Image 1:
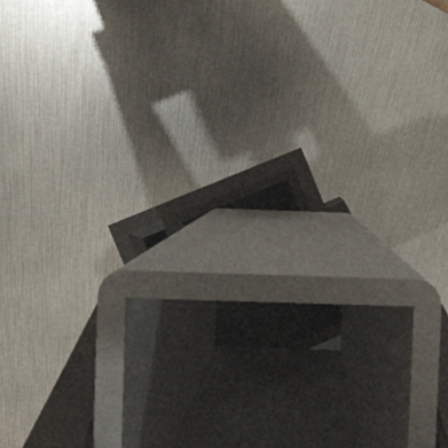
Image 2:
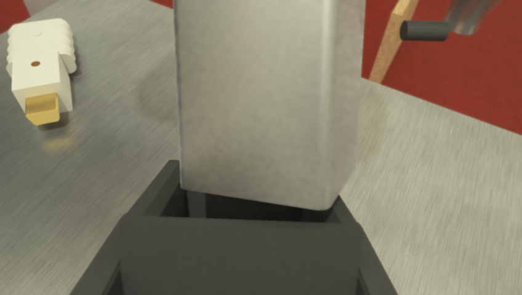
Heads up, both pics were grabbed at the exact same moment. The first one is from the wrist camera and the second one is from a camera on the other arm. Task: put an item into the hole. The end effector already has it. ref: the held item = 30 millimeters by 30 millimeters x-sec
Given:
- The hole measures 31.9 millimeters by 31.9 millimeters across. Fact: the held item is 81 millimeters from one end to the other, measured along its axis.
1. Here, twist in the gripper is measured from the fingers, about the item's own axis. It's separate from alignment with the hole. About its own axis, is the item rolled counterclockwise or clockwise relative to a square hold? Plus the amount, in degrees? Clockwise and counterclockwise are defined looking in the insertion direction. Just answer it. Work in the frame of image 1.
0°
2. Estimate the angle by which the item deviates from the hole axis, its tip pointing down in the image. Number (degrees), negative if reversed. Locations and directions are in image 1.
-1
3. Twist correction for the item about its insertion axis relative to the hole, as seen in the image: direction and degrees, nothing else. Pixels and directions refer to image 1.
counterclockwise 24°
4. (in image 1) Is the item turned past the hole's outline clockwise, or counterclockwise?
clockwise
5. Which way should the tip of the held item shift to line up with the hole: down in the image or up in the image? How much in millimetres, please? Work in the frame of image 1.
0.4 mm up
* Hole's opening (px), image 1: [244, 281]
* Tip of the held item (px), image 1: [280, 285]
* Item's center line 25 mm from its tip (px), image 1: [277, 311]
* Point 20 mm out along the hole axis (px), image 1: [242, 298]
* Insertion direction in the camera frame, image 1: [-0.08, -0.02, 1.00]
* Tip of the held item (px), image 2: [275, 176]
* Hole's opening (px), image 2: [244, 187]
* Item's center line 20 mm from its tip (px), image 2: [276, 83]
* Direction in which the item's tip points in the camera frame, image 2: [-0.01, 0.98, 0.22]
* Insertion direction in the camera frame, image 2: [-0.06, 0.97, 0.22]
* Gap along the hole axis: 3.8 mm
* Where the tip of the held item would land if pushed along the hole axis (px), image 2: [273, 193]
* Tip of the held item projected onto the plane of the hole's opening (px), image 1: [279, 282]
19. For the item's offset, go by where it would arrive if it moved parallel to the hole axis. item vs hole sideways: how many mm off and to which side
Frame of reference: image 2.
6.6 mm, right
